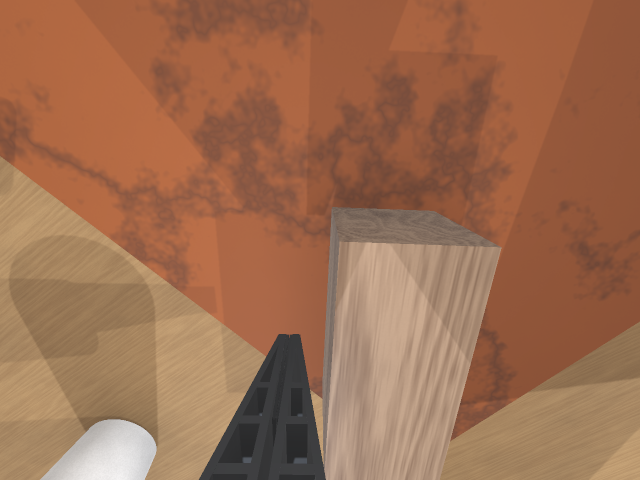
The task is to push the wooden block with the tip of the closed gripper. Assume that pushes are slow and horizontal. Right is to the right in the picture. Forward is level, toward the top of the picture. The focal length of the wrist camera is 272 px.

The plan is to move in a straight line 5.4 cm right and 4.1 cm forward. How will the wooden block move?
It slides, and turns clockwise by about 30° (seen from above).
